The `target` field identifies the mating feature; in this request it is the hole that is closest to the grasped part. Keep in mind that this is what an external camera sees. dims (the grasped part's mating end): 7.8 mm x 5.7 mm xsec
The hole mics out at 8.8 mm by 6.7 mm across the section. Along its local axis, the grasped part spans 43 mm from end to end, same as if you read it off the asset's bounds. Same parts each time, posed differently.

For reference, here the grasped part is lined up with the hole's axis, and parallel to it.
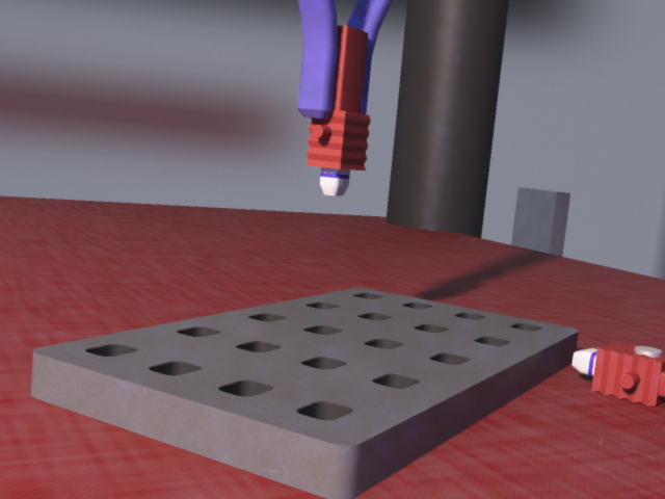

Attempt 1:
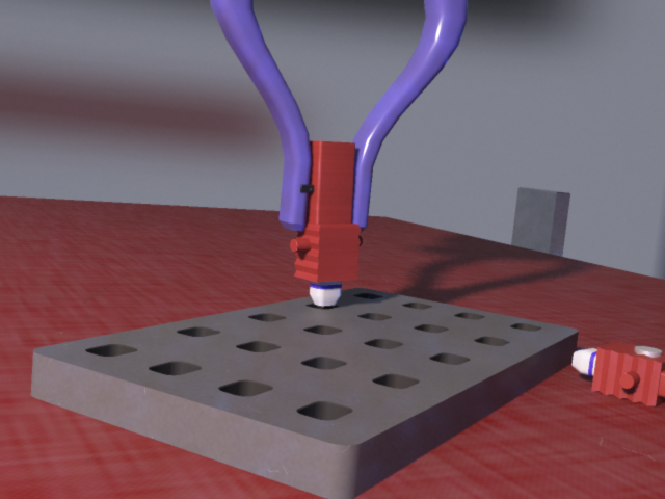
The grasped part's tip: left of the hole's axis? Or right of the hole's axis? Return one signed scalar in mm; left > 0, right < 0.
-0.6

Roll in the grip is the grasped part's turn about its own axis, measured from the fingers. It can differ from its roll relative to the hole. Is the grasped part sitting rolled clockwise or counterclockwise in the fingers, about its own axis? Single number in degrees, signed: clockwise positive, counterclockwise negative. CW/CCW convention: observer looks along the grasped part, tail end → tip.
-9

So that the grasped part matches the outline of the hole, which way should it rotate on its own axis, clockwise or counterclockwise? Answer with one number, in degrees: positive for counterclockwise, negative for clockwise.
+23
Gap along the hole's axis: 0.8 mm

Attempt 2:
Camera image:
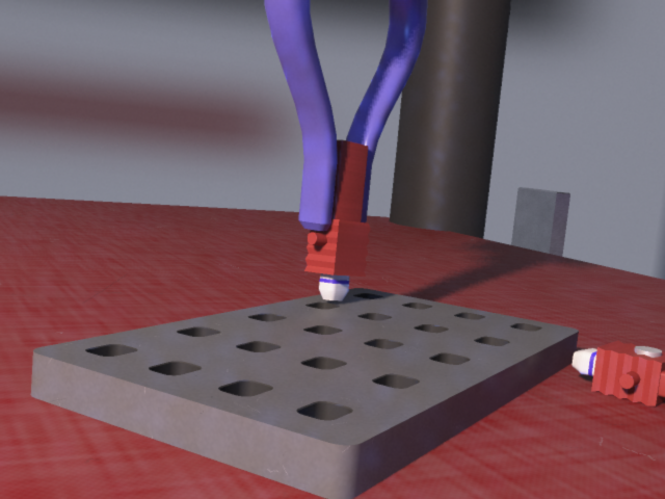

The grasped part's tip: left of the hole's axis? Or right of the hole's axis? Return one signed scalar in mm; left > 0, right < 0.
-2.5

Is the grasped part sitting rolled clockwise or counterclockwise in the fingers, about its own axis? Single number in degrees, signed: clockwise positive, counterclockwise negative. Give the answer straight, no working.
+10

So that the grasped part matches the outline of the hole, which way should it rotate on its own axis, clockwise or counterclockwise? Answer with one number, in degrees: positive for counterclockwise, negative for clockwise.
+11
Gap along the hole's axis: 1.1 mm
